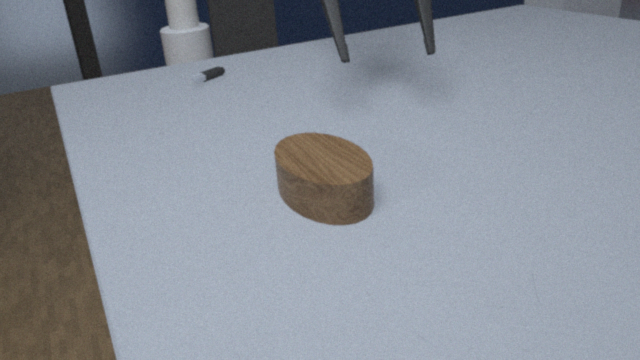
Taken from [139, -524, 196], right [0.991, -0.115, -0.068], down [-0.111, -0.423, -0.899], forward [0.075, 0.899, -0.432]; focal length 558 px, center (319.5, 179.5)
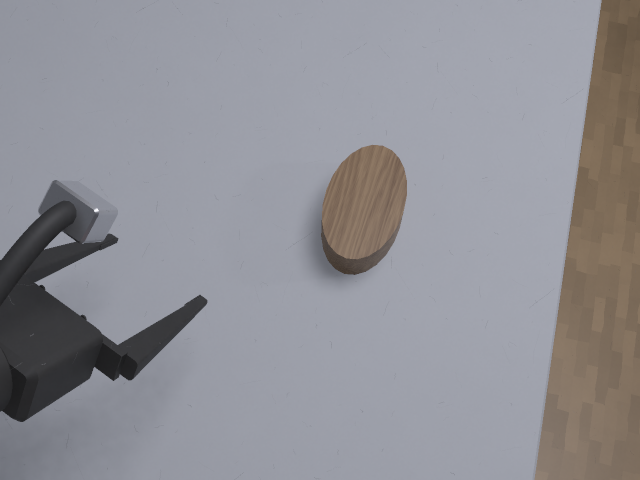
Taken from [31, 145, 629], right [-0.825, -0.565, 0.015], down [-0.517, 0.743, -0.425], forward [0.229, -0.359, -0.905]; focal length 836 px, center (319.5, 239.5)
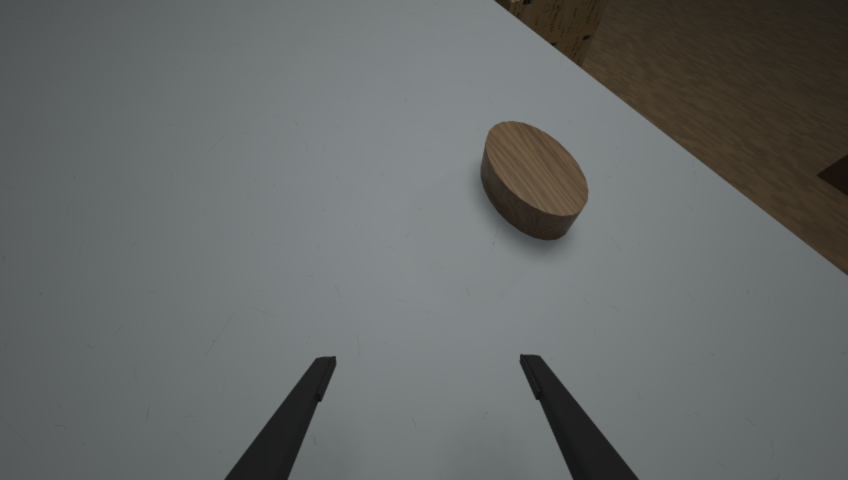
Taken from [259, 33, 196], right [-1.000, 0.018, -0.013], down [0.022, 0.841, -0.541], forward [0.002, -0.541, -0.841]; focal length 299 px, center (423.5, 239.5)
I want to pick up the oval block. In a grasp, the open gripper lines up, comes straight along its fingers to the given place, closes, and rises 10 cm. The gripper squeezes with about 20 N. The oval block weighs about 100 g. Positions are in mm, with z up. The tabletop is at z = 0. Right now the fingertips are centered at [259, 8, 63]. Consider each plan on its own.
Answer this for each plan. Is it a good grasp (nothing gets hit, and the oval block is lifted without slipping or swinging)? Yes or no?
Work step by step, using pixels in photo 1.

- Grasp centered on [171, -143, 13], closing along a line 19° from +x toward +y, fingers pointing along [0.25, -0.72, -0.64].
Open fingertips: [274, 191] and [365, 166]
Their height above the table: 13 mm
Way in: clear.
The fingers overlap it by 30 mm from their tips.
Width at the pads: 64 mm
Once gripped, the pads press on it head-on.
Weight: about 100 g
Center of mass: [322, 174]
The pads can hold that.
Answer: Yes

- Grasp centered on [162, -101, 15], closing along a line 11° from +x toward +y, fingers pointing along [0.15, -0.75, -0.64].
Open fingertips: [258, 165] and [347, 148]
Their height above the table: 15 mm
Way in: clear.
The fingers overlap it by 17 mm from their tips.
They meet a corner or a slope.
That's too steep for friction to hold.
Answer: No

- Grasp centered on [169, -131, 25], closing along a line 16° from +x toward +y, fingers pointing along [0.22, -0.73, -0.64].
Open fingertips: [268, 169] and [360, 148]
Their height above the table: 25 mm
Way in: clear.
The fingers overlap it by 13 mm from their tips.
Width at the pads: 63 mm
Once gripped, the pads press on it about 5° from head-on.
Weight: about 100 g
Center of mass: [322, 174]
The pads can hold that.
Answer: Yes

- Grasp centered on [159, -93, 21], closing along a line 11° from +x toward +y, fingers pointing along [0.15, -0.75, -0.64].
Open fingertips: [253, 154] and [342, 138]
Their height above the table: 21 mm
Way in: clear.
The fingers overlap it by 6 mm from their tips.
They only catch its edge, so the first finger pushes it aside.
Answer: No

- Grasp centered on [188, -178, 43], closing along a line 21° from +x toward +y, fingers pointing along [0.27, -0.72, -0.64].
Open fingertips: [298, 171] and [395, 144]
Their height above the table: 43 mm
Way in: clear.
Between the pads: nothing. They close 14 mm to the side of it.
Answer: No

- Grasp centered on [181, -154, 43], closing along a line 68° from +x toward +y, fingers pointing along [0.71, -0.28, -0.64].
Open fingertips: [318, 168] and [344, 127]
Their height above the table: 43 mm
Way in: clear.
Between the pads: nothing. They close 13 mm to the side of it.
Answer: No

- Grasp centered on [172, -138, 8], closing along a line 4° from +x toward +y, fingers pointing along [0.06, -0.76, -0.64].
Open fingertips: [272, 188] and [370, 174]
Their height above the table: 8 mm
Way in: clear.
The fingers overlap it by 38 mm from their tips.
Width at the pads: 65 mm
Once gripped, the pads press on it about 5° from head-on.
Weight: about 100 g
Center of mass: [322, 174]
The pads can hold that.
Answer: Yes

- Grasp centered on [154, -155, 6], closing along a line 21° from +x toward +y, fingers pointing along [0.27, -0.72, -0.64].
Open fingertips: [252, 210] and [345, 182]
Their height above the table: 6 mm
Way in: a finger hits the oval block at [325, 140].
Answer: No
